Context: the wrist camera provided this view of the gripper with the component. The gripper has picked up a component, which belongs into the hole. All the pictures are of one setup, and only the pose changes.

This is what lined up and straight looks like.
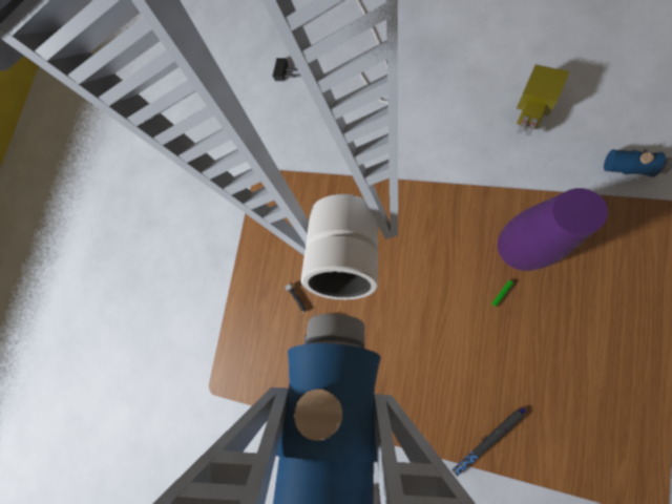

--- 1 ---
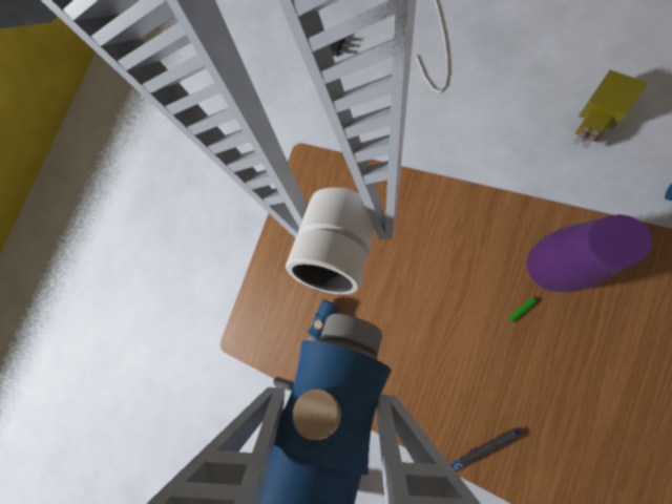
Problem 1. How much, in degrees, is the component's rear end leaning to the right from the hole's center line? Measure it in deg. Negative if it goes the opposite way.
-2
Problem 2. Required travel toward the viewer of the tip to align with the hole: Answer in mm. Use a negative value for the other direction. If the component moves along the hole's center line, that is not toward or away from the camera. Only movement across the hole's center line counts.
-1.9
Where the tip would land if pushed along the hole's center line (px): (364, 288)
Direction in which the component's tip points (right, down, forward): [0.29, -0.85, 0.44]
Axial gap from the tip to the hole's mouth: 9.8 mm

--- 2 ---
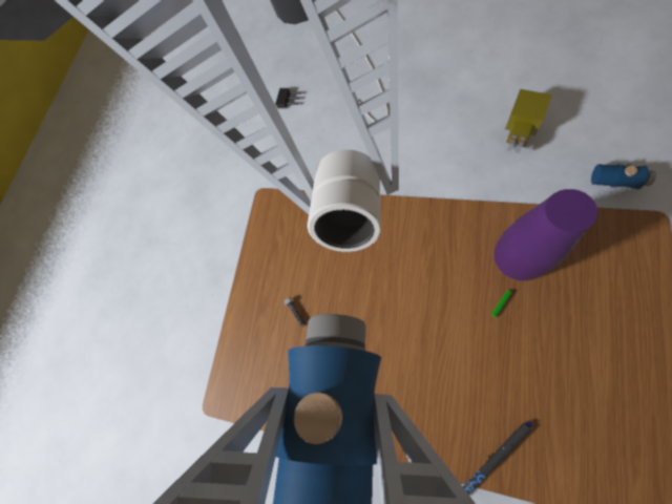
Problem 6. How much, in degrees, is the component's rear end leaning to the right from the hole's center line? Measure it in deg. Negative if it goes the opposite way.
-1
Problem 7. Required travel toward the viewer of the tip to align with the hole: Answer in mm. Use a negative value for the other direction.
+5.7
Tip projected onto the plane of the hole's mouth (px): (342, 243)
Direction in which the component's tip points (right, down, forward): [0.07, -0.89, 0.45]
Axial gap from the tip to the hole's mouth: 24.4 mm

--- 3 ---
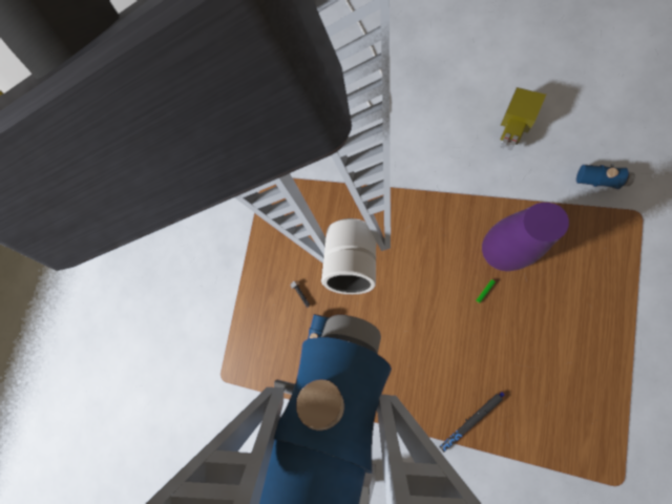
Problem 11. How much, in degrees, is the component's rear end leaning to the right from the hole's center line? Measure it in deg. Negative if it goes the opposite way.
-12
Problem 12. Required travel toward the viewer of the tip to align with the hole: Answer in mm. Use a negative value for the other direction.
-31.1
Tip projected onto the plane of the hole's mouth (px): (358, 240)
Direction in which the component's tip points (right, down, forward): [0.26, -0.77, 0.58]
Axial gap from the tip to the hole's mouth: 26.0 mm

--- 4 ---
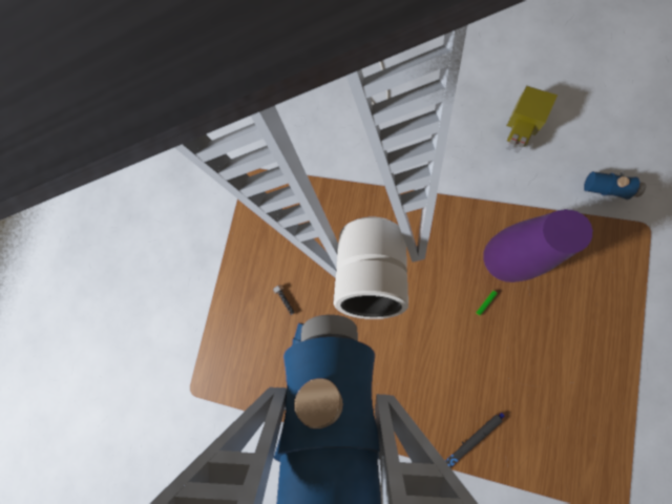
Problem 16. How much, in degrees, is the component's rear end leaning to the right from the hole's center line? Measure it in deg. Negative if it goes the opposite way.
+5
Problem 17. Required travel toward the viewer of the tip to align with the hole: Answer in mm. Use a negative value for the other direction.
-2.1
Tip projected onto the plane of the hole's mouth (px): (331, 302)
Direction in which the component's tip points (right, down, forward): [-0.03, -0.76, 0.65]
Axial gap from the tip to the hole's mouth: 7.0 mm

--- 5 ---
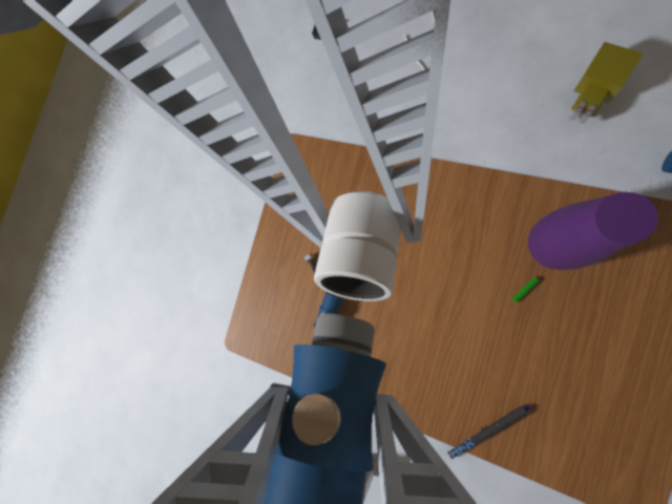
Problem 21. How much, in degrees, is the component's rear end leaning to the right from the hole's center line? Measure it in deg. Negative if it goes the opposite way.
0
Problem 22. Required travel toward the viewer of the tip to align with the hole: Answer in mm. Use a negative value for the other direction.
-0.2
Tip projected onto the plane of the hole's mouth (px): (352, 288)
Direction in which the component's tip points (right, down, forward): [0.18, -0.90, 0.40]
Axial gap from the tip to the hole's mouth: 8.8 mm

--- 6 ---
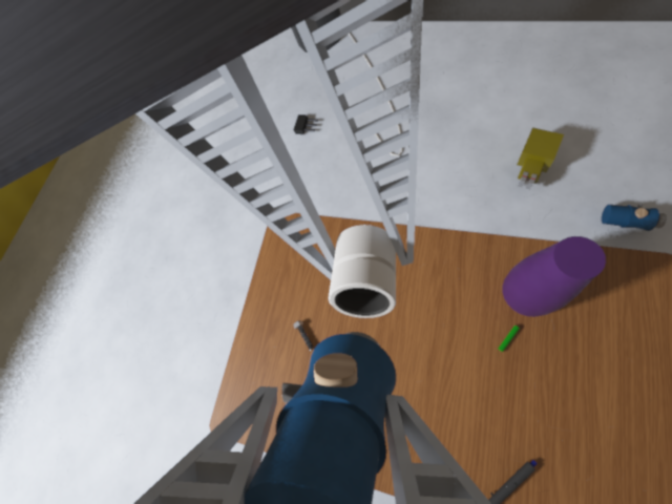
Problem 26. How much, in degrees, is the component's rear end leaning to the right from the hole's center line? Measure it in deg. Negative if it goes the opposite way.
-9
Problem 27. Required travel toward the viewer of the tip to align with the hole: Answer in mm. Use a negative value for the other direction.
0.0
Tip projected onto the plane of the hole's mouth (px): (362, 302)
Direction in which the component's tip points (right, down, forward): [0.23, -0.31, 0.92]
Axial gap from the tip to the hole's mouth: 15.6 mm

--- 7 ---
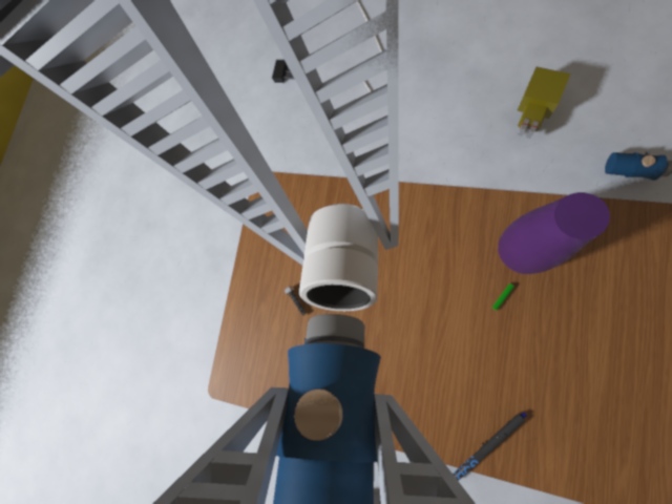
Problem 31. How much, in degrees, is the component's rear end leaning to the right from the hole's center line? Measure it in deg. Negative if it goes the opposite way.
0
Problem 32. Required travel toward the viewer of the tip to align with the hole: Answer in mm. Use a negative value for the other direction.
0.0
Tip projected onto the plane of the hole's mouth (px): (338, 297)
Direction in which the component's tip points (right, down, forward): [0.05, -0.87, 0.50]
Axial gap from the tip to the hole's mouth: 6.6 mm
